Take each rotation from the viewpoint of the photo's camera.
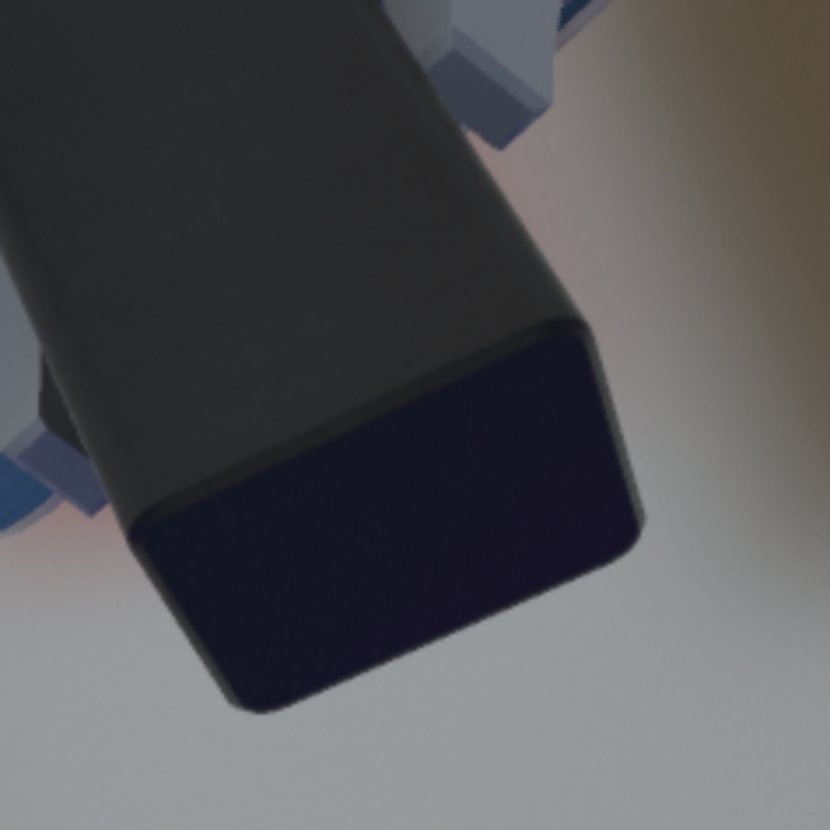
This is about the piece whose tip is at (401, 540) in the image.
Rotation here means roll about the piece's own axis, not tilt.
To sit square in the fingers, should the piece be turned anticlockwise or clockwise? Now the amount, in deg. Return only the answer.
Anticlockwise, 27 degrees
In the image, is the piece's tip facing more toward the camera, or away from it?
Toward
